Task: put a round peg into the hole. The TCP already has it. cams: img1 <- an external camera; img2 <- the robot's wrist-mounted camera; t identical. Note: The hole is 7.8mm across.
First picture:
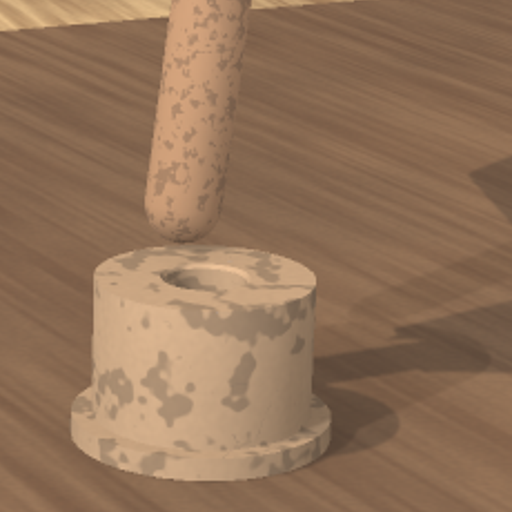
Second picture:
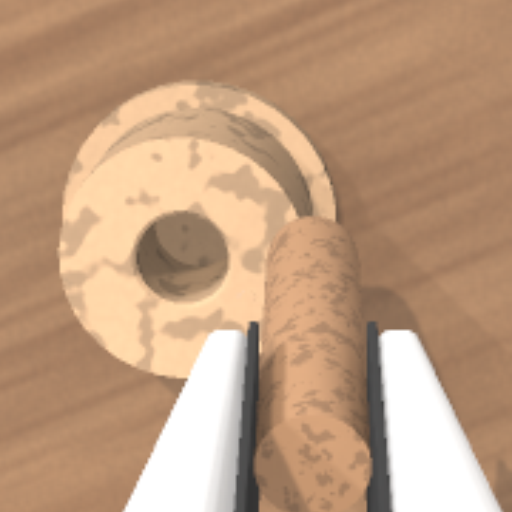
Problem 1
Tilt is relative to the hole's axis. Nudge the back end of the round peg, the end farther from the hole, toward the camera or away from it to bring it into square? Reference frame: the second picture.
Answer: Toward the camera
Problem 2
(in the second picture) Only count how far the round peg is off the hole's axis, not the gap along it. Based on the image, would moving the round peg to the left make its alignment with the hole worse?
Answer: No
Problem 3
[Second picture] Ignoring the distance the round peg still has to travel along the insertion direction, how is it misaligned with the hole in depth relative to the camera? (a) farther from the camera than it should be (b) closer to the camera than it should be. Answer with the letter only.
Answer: b
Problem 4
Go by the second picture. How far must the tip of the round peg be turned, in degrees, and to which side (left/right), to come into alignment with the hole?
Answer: 4 degrees, right
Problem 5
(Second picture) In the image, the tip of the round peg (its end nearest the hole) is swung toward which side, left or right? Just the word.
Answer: left
